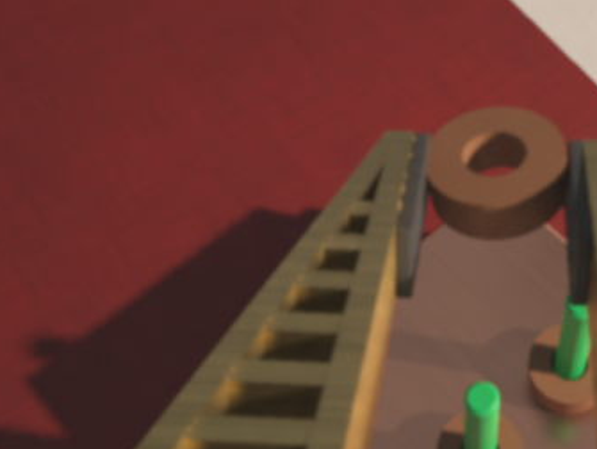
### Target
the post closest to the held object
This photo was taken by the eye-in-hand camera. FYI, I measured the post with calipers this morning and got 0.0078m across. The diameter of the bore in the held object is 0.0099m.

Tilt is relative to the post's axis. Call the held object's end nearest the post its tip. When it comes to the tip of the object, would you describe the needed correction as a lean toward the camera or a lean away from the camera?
Away
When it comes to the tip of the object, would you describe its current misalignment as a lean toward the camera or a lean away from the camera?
Toward
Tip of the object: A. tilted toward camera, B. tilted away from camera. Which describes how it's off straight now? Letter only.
A
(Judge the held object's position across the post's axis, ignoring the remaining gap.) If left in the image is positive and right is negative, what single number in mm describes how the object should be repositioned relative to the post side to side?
+1.6 mm
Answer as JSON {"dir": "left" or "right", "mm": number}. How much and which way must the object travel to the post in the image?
{"dir": "left", "mm": 1.6}
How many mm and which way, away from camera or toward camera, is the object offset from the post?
0.9 mm away from the camera.
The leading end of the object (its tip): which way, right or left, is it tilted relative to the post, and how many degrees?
Right, 7°
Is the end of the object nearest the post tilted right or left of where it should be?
right
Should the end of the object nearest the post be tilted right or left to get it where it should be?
left
